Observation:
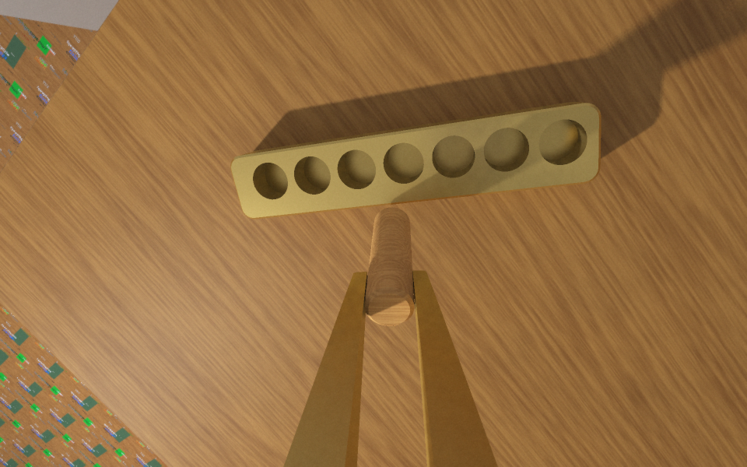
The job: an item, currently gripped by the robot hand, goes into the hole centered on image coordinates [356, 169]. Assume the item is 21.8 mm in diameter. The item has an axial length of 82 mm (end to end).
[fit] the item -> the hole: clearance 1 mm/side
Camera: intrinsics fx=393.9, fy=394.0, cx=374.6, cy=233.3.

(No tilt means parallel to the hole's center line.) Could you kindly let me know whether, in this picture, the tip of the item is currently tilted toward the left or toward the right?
The tip is tilted toward the left.

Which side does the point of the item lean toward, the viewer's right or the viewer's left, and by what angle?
The viewer's left, 8°

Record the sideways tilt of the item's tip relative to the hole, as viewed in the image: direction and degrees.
Left, 8°

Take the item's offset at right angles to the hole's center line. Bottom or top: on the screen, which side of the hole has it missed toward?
bottom

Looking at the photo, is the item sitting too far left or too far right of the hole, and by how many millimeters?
Too far right, 22.5 mm

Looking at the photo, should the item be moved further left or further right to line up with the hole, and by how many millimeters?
Further left, 22.5 mm

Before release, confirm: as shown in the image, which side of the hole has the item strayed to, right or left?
Right

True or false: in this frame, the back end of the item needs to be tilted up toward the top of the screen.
True

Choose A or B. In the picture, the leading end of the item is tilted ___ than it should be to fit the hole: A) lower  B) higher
B
